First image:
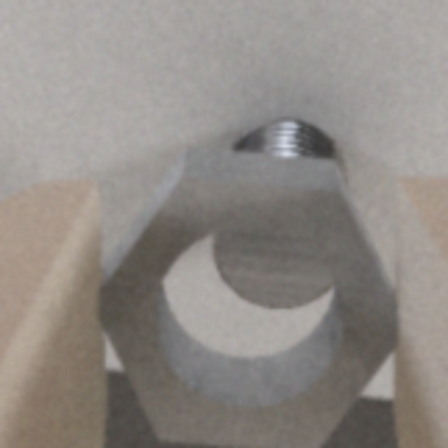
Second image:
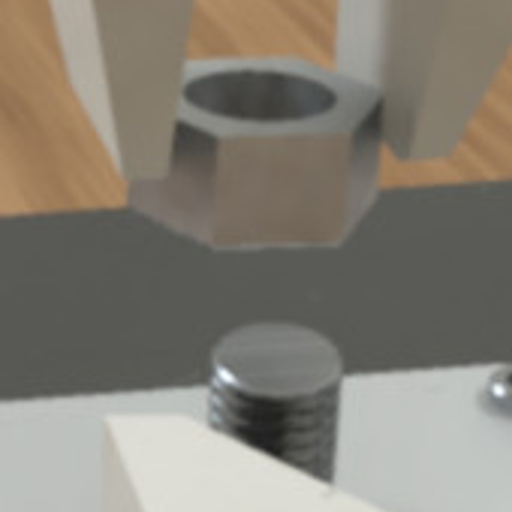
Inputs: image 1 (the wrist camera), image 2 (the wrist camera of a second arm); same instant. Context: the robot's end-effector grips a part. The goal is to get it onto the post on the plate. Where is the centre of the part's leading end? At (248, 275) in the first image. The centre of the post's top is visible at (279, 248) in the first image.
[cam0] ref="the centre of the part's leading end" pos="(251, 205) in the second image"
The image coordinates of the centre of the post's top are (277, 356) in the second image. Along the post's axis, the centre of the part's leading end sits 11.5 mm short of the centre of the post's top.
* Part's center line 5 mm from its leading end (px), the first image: (249, 299)
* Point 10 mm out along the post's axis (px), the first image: (274, 309)
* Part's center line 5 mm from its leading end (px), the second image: (256, 140)
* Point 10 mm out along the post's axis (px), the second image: (284, 241)
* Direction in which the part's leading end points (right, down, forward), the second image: [0.00, 0.91, 0.41]
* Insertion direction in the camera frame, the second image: [0.04, 0.85, 0.53]
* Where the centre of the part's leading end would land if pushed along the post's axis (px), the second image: (245, 336)
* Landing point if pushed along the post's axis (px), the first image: (257, 208)

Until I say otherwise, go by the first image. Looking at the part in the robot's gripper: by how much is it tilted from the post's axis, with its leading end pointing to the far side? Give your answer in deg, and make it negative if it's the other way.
7

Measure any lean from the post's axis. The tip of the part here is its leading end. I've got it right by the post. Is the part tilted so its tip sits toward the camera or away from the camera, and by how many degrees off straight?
Tip away from the camera, 7°

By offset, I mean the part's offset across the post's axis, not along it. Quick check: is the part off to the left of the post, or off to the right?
It's off to the left.

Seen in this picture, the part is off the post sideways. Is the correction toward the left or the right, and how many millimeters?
Toward the right, 1.8 mm

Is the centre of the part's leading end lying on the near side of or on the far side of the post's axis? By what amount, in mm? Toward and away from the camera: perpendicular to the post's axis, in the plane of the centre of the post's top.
Near side, 2.9 mm

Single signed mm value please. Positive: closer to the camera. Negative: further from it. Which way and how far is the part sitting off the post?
2.9

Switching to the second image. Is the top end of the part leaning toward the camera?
No

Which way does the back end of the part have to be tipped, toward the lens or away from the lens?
Toward the lens
